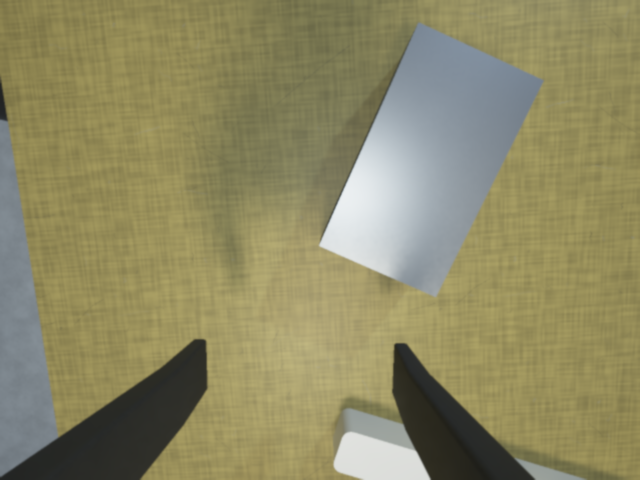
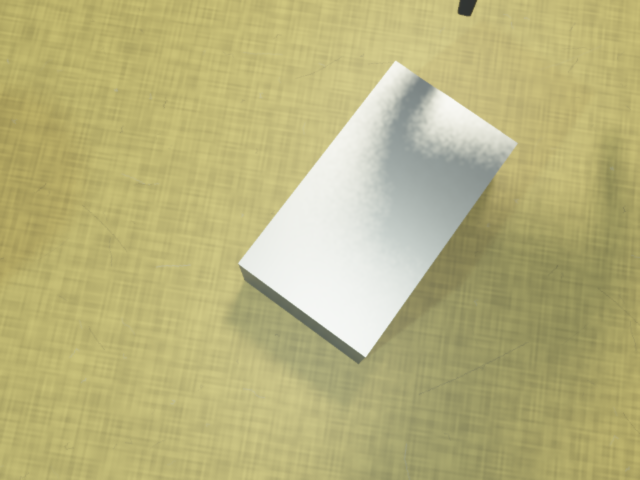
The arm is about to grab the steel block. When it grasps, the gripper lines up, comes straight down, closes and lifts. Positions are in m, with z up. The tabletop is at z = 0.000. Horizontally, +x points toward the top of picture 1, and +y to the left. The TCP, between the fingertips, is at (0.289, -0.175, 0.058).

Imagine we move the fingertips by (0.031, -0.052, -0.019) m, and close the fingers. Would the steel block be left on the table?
Yes.

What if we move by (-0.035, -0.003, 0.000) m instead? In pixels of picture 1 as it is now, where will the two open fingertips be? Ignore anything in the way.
(217, 446) and (398, 450)

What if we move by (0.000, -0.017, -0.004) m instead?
(251, 360) and (432, 364)
